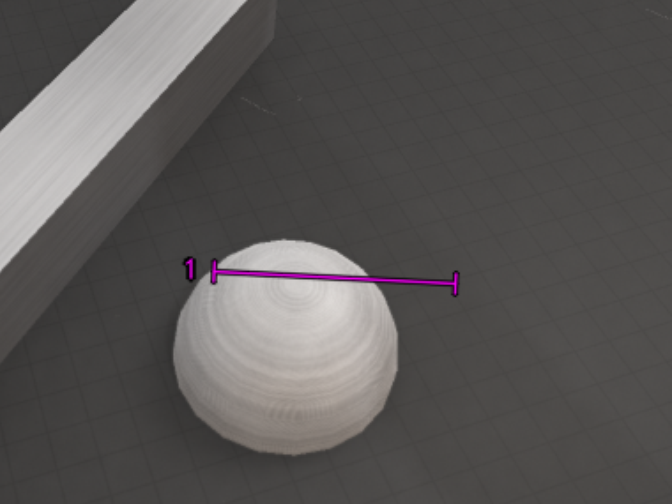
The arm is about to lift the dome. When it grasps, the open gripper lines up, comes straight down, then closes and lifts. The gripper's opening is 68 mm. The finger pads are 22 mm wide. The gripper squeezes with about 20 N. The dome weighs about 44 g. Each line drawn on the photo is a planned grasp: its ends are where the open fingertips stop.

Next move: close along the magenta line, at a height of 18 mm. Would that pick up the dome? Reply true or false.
false
